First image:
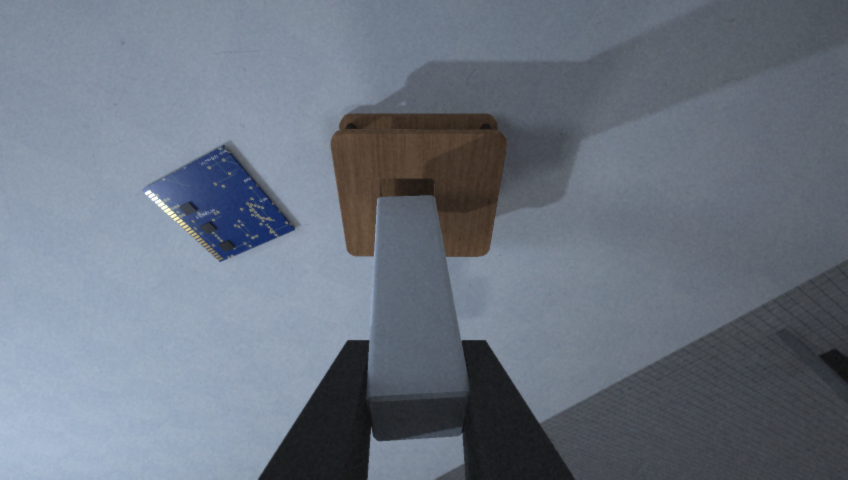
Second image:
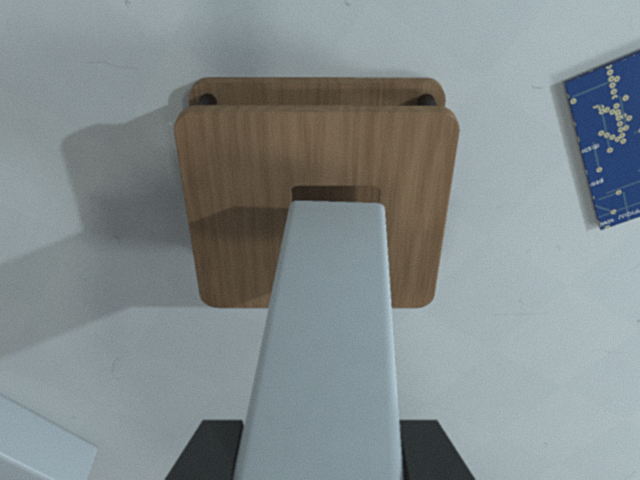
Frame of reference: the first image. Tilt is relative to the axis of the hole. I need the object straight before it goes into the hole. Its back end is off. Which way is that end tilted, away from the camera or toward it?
Away from the camera.

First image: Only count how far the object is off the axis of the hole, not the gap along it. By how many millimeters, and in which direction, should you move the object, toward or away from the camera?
1.7 mm toward the camera

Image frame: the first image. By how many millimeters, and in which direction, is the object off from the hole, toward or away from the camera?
1.7 mm away from the camera

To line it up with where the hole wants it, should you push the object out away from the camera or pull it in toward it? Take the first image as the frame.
Pull in

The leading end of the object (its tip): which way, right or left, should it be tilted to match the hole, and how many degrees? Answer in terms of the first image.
Right, 3.5°
